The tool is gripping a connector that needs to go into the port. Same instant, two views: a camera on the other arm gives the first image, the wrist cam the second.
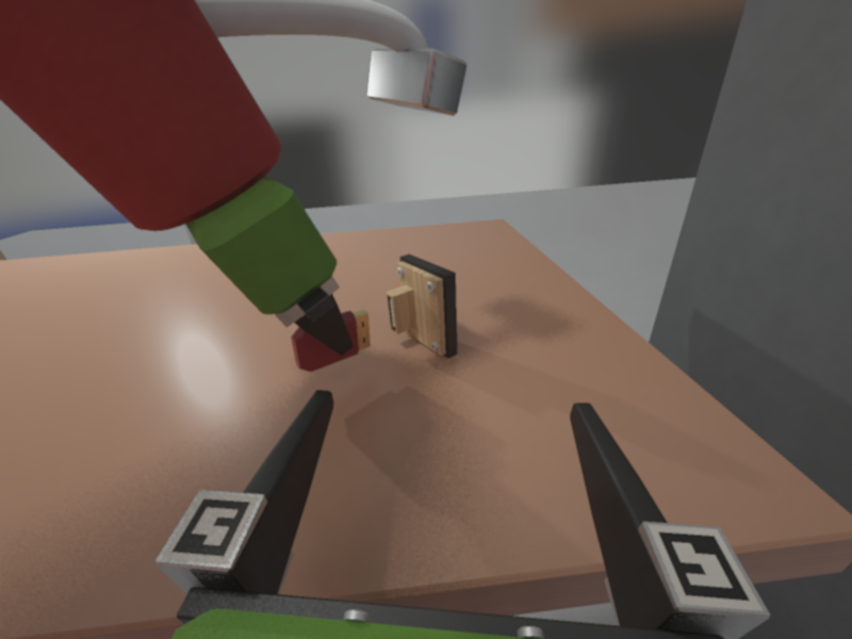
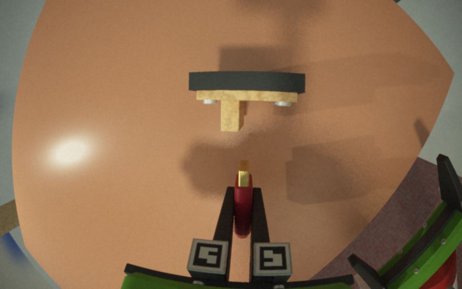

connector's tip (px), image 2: [244, 165]
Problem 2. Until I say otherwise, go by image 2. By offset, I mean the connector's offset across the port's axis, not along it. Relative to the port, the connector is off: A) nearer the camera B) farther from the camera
A
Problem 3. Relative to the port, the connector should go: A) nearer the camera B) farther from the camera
B
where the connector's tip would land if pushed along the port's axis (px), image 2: [245, 128]
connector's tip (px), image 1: [367, 328]
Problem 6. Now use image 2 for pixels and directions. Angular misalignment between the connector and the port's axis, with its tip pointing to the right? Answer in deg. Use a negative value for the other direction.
-0.9
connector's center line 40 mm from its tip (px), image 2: [242, 219]
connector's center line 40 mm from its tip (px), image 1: [309, 348]
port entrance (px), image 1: [391, 313]
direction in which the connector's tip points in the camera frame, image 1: [0.79, -0.29, 0.54]
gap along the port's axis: 23 mm
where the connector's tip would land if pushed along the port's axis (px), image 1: [397, 316]
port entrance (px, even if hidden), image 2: [233, 127]
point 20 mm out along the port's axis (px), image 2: [232, 159]
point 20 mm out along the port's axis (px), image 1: [366, 323]
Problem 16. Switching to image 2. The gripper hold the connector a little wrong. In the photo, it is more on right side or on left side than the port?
Right side
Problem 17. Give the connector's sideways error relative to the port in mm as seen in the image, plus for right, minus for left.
+7 mm
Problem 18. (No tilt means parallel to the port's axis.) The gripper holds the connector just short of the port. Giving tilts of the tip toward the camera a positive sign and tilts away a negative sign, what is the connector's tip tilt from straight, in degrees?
-3.3°
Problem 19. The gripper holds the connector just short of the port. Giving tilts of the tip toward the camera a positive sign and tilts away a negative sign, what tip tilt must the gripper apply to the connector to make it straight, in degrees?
+3.3°
